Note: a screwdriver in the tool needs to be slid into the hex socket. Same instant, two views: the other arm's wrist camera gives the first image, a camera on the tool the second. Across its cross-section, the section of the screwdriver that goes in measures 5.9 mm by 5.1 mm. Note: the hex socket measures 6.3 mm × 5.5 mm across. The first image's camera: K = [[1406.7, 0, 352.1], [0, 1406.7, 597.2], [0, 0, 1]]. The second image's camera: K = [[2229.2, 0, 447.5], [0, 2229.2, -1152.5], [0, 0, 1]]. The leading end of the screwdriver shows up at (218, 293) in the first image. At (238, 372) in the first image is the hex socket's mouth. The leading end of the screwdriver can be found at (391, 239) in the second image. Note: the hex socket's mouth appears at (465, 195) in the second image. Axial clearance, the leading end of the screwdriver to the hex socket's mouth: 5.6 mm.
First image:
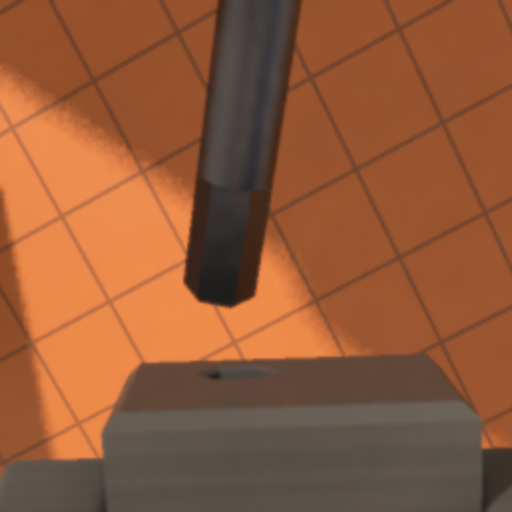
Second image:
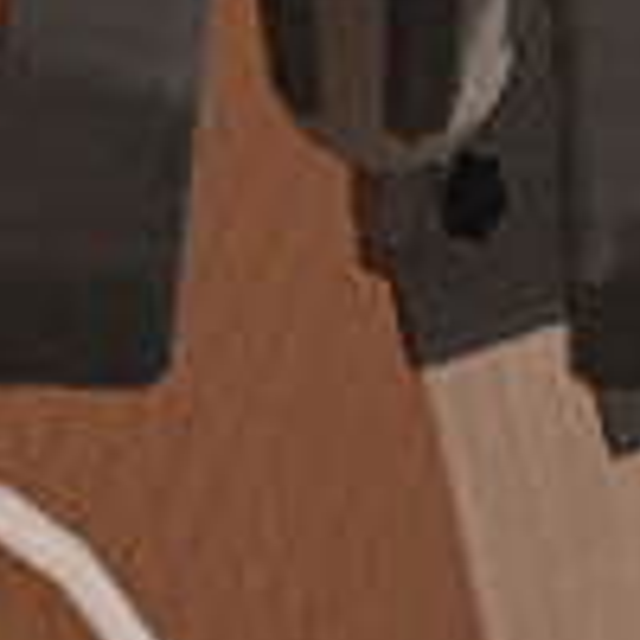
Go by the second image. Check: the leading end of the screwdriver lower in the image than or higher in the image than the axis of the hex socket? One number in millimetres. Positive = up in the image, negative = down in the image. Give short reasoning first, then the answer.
Leading end at (391, 239), hex socket at (465, 195)
Gap along the axis ≈ 5.6 mm
Pushed straight in, it lands at (413, 237)
Its miss has a component of 37.7 px down in the image
Scale that way ≈ 15.8 px/mm
Offset = 37.7 / 15.8 = 2.4 mm
Final answer: -2.4

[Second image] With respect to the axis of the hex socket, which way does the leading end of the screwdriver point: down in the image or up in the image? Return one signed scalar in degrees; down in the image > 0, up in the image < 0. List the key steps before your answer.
Leading end at (391, 239)
30 mm back along its center line: (388, 102)
If it were straight, that would be at (253, 253)
The difference has a component of 141.2 px up in the image
At about 18.81 px/mm, that's 141.2 / 18.81 = 7.5 mm
Its back end leans asin(7.5 / 30) = 14° that way, so its leading end points down in the image
Final answer: +14

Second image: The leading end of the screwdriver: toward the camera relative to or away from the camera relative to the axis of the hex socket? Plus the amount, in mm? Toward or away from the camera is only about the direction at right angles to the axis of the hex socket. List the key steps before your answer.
The second image: leading end at (391, 239), hex socket at (465, 195)
The first image: leading end at (218, 293), hex socket at (238, 372)
Let g be the gap along the axis, d the offset away from the second image's camera, and s the offset downward in the second image
s ≈ 2.4 mm
In the second image it looks 5.4 mm out along the axis: 0.25 g + 0.97 d - 0.02 s = 5.4
In the first image it looks 6.3 mm out along the axis: 0.99 g + 0.16 d + 0.04 s = 6.3
Solving: g = 5.6 mm, d = 4.2 mm
Final answer: Away, 4.2 mm

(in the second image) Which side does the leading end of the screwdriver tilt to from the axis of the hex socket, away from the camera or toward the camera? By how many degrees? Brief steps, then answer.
Leading end at (391, 239)
30 mm back along its center line: (388, 102)
If it were straight, that would be at (253, 253)
The difference has a component of 128.8 px toward the camera
At about 15.48 px/mm, that's 128.8 / 15.48 = 8.3 mm
Its back end leans asin(8.3 / 30) = 16° that way, so its leading end points away from the camera
Final answer: Away, 16°

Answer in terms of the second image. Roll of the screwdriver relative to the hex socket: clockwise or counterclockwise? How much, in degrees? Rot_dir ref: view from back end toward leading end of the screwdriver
Clockwise, 5°
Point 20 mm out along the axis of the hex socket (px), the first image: (226, 105)
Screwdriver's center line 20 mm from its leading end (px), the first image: (254, 42)
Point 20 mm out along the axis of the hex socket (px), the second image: (389, 199)
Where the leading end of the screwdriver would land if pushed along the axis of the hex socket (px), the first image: (222, 363)
